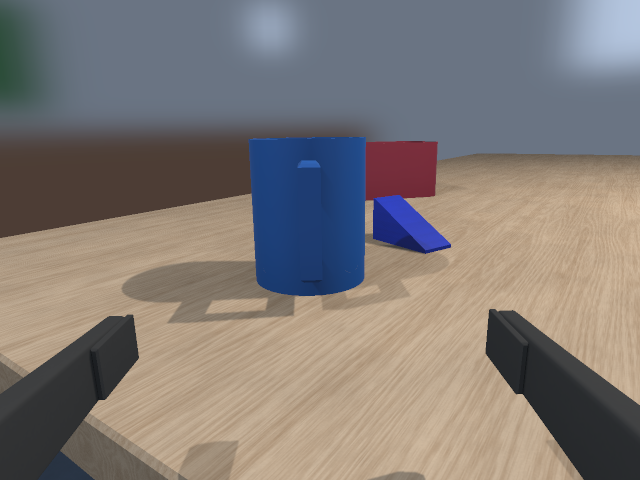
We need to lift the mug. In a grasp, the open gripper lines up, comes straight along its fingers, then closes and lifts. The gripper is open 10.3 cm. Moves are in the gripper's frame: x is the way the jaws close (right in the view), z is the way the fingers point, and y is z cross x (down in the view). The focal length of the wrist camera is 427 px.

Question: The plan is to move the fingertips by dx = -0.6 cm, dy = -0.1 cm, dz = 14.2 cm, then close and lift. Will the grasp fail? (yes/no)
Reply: no

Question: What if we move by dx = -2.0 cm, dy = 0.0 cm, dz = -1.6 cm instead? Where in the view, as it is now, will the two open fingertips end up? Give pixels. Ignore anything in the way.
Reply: (32, 366) and (432, 361)

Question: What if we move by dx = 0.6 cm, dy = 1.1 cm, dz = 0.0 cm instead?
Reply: (159, 369) and (502, 364)
